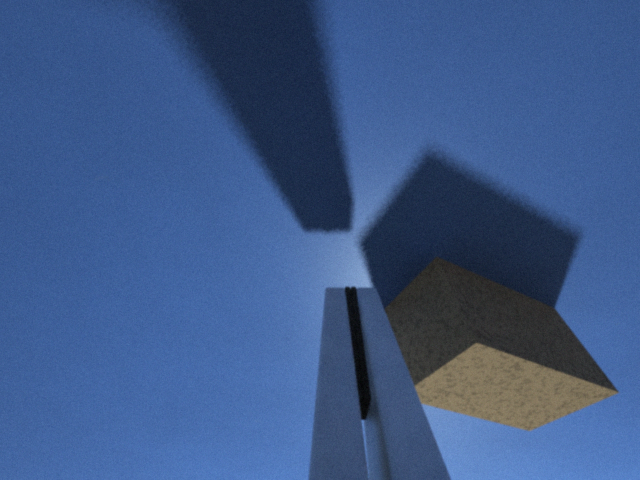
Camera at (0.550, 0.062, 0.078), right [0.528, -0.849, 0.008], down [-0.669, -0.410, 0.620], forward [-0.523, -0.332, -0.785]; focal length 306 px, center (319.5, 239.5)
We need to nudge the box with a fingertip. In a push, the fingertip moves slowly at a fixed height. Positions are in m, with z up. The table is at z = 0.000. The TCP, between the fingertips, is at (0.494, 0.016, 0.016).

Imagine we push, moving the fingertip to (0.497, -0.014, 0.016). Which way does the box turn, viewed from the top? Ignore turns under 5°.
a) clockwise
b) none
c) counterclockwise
b

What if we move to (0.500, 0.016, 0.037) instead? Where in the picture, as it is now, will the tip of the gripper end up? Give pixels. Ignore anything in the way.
(371, 348)

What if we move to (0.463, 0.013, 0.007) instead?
(307, 328)

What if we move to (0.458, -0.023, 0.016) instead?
(378, 381)

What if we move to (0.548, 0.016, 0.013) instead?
(487, 148)
